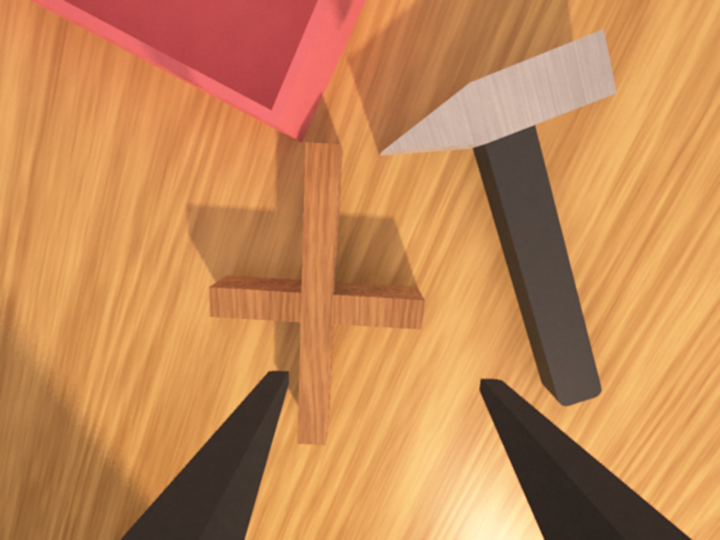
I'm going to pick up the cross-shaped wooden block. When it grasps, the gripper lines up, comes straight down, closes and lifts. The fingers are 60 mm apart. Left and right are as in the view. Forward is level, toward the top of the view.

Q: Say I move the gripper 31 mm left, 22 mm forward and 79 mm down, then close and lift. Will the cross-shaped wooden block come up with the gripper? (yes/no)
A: yes
